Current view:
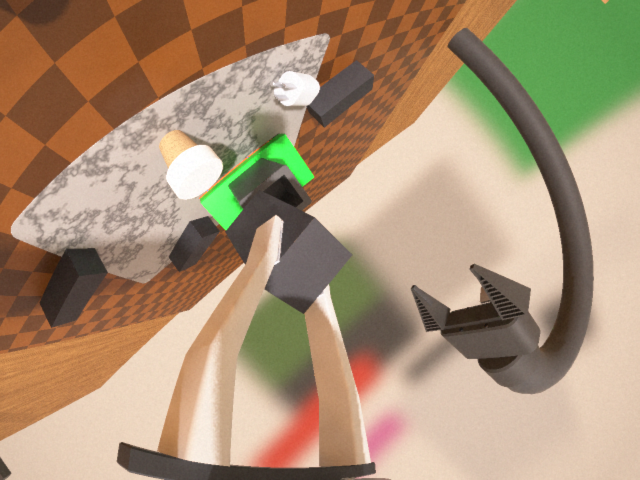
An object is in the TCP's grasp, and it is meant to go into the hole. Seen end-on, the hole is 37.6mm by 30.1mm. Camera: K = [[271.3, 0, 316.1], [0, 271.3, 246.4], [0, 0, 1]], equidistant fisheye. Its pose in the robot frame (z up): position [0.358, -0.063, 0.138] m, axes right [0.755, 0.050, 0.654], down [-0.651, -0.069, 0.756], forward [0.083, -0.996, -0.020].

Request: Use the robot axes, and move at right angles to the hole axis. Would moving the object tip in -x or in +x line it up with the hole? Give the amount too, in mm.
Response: +x, 23 mm
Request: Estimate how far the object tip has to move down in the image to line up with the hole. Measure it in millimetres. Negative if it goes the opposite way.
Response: -3
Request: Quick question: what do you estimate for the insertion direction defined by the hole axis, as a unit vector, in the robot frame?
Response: [0.00, -0.82, -0.57]
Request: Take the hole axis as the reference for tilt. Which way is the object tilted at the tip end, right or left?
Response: Left
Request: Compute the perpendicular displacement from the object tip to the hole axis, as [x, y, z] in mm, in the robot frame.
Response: [23.0, -6.4, 9.3]
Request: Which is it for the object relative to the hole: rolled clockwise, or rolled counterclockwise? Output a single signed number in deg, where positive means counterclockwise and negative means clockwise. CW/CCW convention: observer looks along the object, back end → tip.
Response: 9
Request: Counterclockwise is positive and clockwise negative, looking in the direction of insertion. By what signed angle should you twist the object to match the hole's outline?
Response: -9°
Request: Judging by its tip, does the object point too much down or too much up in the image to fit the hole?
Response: down
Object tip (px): (257, 223)
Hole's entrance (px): (277, 202)
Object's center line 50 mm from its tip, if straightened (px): (277, 251)
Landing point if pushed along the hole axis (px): (247, 210)
